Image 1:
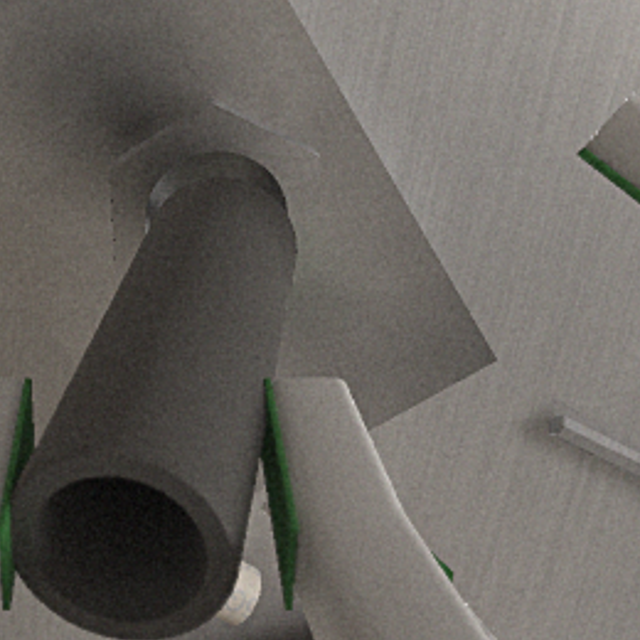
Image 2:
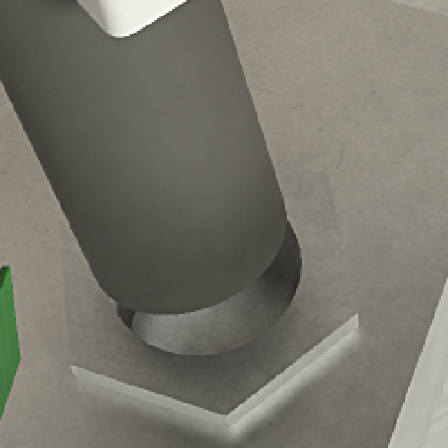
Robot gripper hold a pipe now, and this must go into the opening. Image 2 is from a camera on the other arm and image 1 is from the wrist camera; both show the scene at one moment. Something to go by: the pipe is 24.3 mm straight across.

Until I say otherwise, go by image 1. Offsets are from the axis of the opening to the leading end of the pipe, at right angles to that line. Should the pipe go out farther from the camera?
No
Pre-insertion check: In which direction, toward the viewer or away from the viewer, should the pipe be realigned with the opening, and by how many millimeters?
Toward the viewer, 1.1 mm
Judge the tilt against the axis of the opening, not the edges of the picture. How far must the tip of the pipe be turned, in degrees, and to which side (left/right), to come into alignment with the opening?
13 degrees, left
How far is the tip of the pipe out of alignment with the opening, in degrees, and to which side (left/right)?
13 degrees, right
